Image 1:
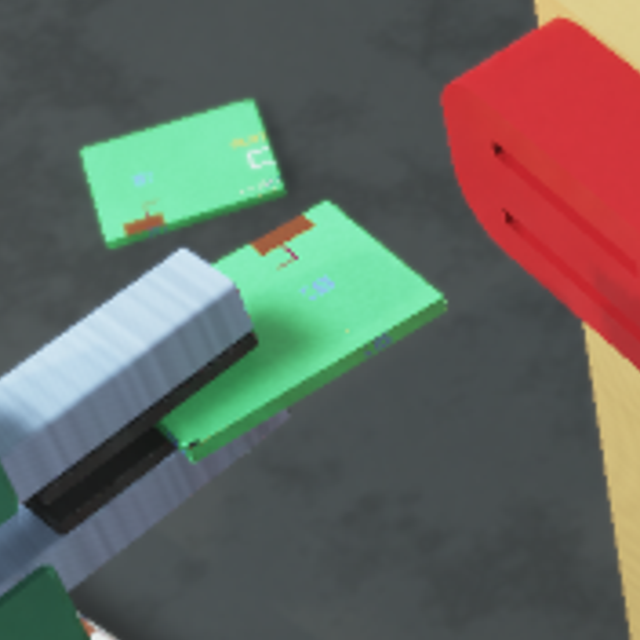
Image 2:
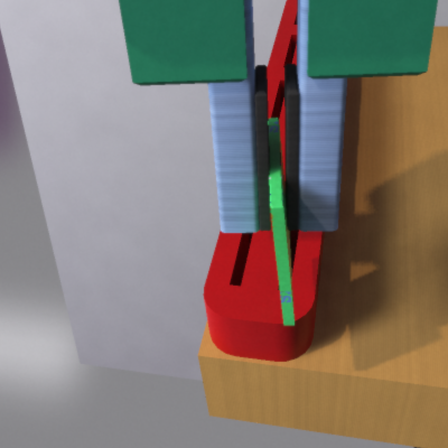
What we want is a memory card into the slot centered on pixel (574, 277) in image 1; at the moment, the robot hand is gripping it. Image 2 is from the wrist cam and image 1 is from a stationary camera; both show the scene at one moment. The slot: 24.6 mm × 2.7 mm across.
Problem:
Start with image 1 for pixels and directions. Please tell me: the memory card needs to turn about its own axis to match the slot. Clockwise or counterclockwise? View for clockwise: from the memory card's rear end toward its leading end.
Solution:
clockwise

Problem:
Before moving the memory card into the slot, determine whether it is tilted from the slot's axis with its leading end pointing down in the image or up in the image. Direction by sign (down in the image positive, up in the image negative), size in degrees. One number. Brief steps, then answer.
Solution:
Leading end at (386, 253)
10 mm back along its center line: (310, 297)
If it were straight, that would be at (312, 302)
The difference has a component of 4.7 px up in the image
At about 9.12 px/mm, that's 4.7 / 9.12 = 0.5 mm
Its rear end leans asin(0.5 / 10) = 3° that way, so its leading end points down in the image
Answer: +3

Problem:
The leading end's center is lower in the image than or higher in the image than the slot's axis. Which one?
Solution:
higher

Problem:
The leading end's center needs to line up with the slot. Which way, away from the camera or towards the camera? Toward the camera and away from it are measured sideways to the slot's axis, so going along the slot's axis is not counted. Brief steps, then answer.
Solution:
Image 1: leading end at (386, 253), slot at (574, 277)
Image 2: leading end at (286, 277), slot at (290, 251)
Let g be the gap along the axis, d the offset away from image 1's camera, and s the offset downward in image 1
s ≈ -13.8 mm
In image 1 it looks 15.7 mm out along the axis: 0.94 g + 0.35 d + 0.01 s = 15.7
In image 2 it looks -5.3 mm out along the axis: 0.68 g - 0.52 d + 0.52 s = -5.3
Solving: g = 12.2 mm, d = 12.4 mm
Answer: towards

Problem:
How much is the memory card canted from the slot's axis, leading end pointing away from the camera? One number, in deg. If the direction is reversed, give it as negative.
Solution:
+1

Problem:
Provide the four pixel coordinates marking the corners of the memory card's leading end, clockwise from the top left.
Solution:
(328, 200), (444, 295), (448, 310), (331, 214)

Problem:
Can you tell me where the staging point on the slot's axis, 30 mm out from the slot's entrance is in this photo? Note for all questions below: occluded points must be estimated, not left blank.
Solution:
(350, 431)

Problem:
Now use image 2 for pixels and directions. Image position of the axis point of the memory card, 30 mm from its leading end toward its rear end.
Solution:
(275, 167)

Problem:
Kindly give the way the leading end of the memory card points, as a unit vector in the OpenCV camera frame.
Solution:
[0.13, 0.73, 0.67]

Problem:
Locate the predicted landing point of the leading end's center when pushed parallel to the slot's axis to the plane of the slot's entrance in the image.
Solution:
(287, 313)

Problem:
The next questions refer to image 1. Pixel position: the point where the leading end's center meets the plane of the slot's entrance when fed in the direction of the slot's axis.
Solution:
(473, 196)
